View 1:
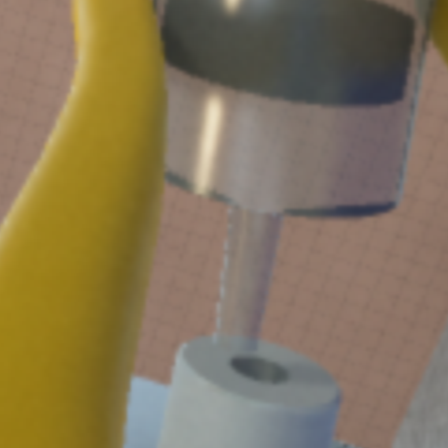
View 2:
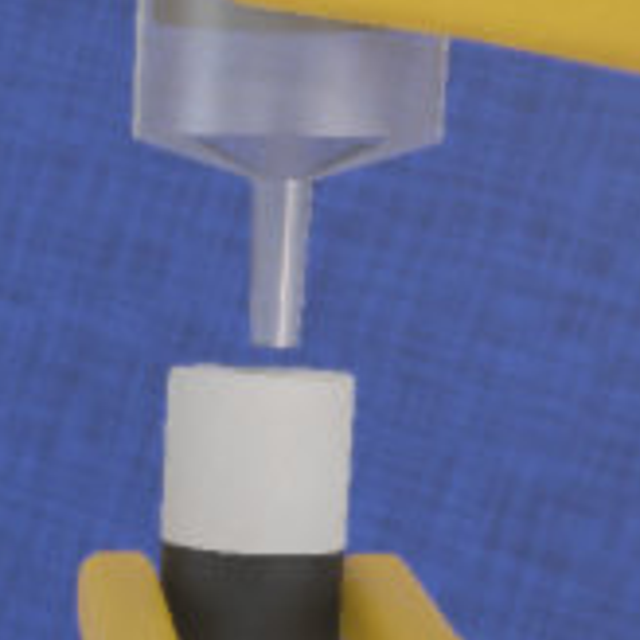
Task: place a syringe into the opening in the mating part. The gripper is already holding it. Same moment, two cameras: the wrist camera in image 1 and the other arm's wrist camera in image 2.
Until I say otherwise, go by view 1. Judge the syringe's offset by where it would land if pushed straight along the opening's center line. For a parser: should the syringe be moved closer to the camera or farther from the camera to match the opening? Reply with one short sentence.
It should be moved farther from the camera.

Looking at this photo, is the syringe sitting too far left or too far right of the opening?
It's sitting too far left.

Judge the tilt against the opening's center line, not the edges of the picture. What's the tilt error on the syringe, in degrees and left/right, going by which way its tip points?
3° right

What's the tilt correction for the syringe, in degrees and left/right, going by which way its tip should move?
3° left
